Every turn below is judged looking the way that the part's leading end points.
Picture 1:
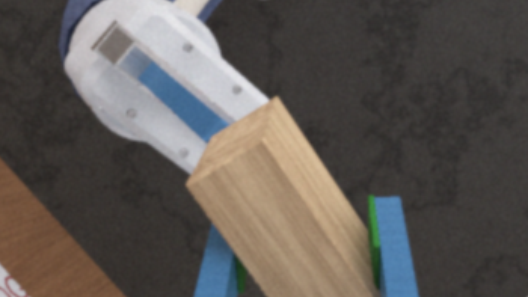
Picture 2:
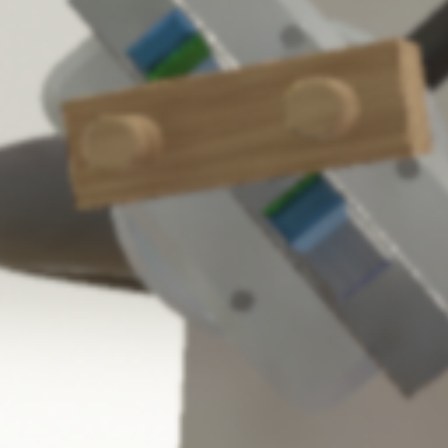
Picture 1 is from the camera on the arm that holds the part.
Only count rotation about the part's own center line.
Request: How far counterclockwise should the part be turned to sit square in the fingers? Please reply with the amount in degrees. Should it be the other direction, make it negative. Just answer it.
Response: -31
